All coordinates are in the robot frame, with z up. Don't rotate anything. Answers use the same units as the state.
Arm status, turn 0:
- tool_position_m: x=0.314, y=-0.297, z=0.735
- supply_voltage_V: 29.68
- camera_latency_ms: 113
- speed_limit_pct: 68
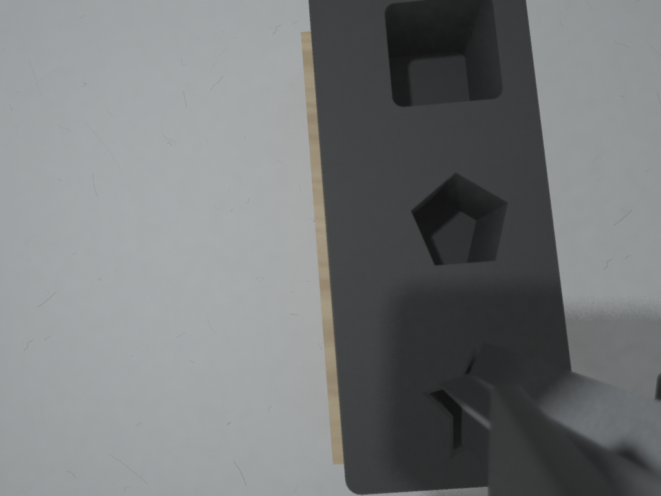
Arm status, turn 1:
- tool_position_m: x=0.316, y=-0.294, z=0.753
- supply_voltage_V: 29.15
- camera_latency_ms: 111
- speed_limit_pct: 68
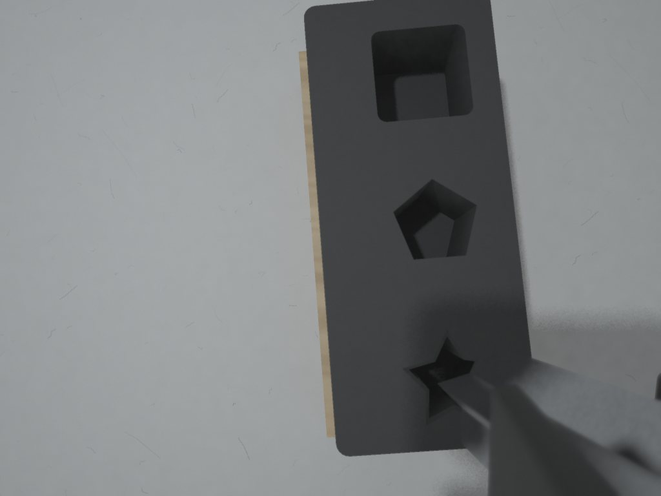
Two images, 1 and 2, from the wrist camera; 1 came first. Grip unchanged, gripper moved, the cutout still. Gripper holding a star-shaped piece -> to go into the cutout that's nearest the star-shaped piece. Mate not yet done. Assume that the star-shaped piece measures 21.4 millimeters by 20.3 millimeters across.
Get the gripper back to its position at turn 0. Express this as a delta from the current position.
x=-0.002, y=-0.003, z=-0.018
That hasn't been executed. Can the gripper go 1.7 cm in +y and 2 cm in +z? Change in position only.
x=0.000, y=0.017, z=0.020
